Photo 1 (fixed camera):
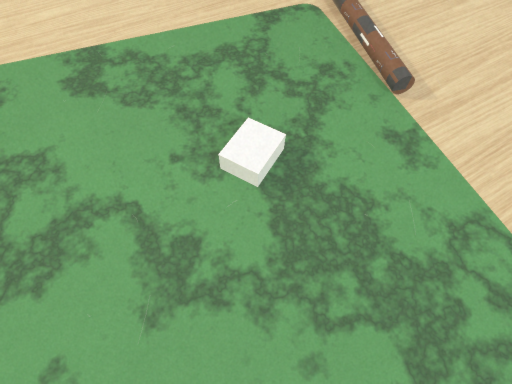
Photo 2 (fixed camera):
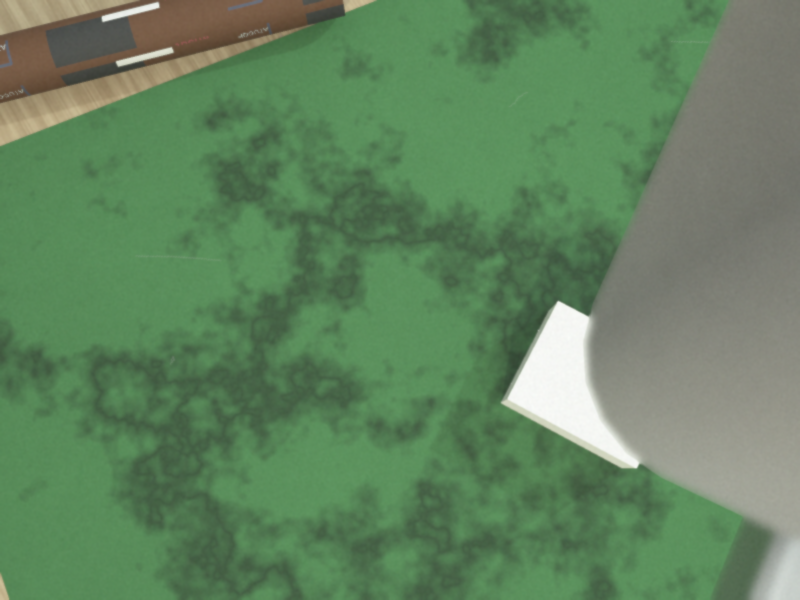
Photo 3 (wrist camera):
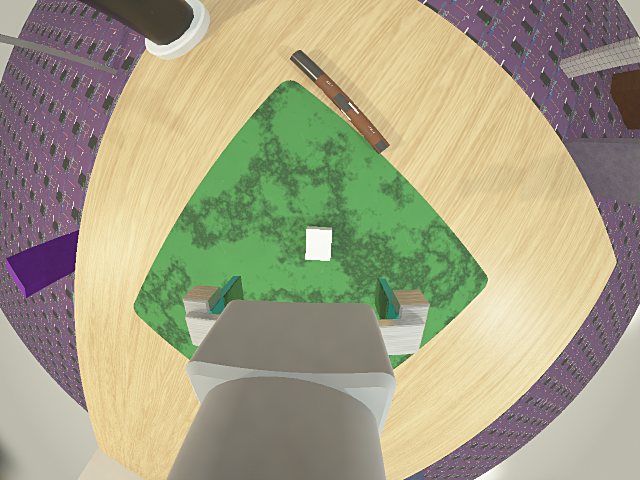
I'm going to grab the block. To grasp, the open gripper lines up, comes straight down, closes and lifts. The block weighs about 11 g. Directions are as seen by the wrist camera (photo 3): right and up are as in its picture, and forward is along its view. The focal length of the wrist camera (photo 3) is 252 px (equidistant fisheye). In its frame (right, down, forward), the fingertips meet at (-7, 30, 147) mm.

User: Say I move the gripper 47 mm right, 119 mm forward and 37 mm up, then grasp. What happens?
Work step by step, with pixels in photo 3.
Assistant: Open fingertips: (319, 233) and (393, 234)
Their height above the table: 9 mm
Way in: a finger hits the block at (318, 229).
Answer: A finger hits the block on the way in.
